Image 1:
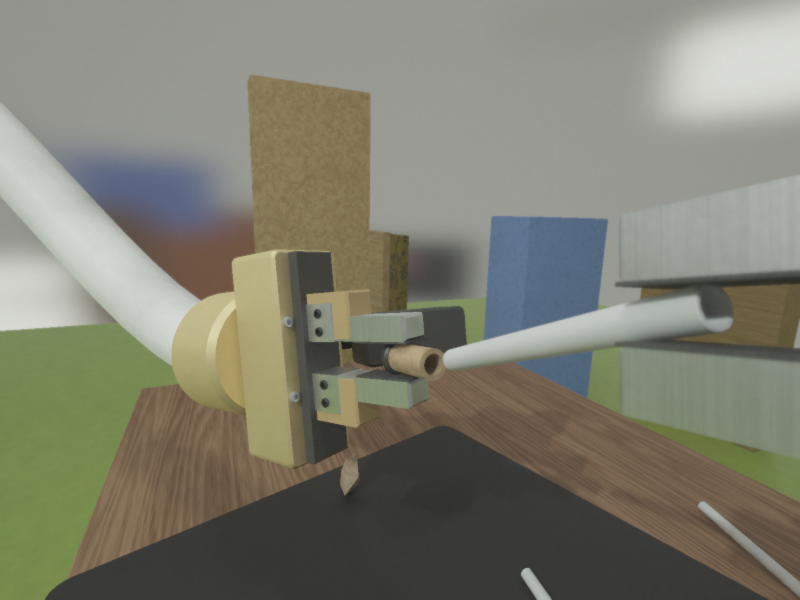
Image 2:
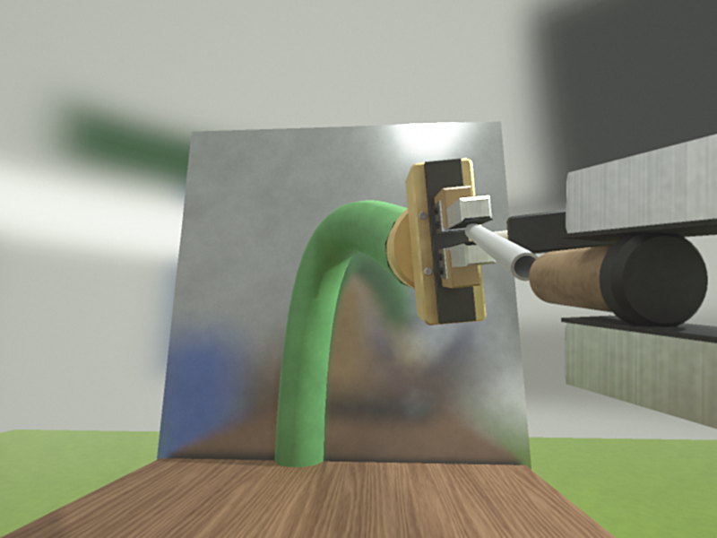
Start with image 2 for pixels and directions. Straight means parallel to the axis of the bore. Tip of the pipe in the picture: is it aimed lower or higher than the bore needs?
lower
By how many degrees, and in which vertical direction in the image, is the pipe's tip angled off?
12° down
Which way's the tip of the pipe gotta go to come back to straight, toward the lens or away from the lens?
Away
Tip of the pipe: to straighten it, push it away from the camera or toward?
Away
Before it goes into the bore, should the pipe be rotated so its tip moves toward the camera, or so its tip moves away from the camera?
It should be rotated so its tip moves away from the camera.
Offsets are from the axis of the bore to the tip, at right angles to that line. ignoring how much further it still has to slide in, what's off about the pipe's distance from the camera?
it's too close
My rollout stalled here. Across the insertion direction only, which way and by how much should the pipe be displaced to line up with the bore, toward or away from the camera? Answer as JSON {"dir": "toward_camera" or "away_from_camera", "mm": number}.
{"dir": "away_from_camera", "mm": 1}
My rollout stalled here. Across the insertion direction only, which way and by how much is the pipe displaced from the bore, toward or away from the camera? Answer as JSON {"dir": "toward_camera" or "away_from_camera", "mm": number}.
{"dir": "toward_camera", "mm": 1}
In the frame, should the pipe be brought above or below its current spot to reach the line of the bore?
Below
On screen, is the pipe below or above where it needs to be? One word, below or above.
above
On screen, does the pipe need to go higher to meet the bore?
No
